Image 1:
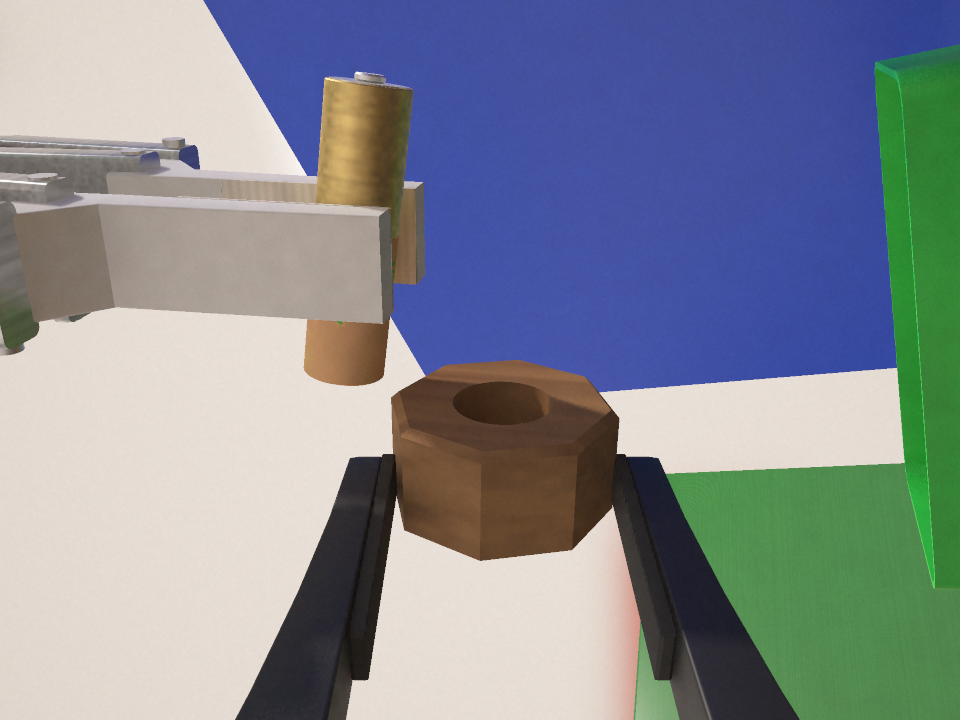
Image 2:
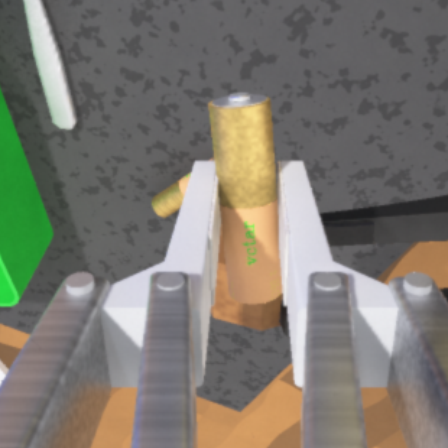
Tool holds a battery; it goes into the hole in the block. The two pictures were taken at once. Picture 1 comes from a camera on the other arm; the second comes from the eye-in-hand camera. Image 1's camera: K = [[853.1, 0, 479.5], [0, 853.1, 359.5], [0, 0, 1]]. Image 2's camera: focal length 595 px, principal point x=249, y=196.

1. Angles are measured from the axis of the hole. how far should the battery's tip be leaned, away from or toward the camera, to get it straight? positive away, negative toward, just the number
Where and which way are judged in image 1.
+3°
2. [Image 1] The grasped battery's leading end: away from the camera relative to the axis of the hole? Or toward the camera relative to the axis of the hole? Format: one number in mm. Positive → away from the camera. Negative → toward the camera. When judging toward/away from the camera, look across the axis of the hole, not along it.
+9.9
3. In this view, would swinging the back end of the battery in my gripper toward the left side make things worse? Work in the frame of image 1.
No
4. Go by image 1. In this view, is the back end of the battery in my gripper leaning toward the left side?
No
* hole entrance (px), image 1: x=502, y=402
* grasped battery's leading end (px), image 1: x=344, y=372
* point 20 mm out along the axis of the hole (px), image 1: x=505, y=291
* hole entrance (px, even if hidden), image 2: x=263, y=237
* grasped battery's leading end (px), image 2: x=256, y=290
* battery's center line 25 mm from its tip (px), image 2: x=248, y=201
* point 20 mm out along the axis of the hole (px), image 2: x=264, y=178
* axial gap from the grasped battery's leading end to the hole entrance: 1.9 mm
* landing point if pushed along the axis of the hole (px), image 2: x=256, y=296
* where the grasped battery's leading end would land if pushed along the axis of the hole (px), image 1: x=344, y=381
